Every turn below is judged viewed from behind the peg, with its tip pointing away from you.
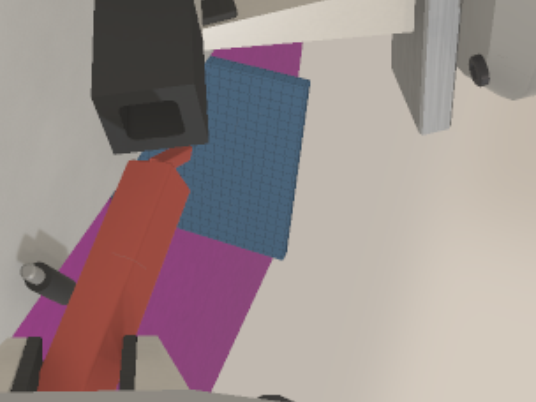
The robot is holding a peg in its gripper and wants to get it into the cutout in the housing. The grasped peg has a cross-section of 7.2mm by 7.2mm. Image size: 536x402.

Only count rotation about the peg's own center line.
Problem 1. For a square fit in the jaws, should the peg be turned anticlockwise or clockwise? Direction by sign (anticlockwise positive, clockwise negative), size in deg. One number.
-25
